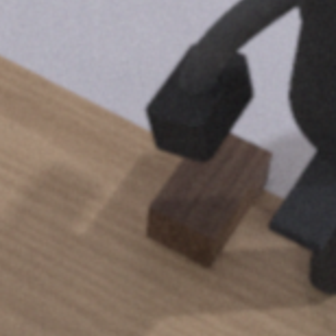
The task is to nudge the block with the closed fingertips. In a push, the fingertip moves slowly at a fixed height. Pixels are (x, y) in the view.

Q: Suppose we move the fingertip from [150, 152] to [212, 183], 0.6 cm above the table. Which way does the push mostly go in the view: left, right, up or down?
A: right

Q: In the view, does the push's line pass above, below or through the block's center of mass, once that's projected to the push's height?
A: Above it

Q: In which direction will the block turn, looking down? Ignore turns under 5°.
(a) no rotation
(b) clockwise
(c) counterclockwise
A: b
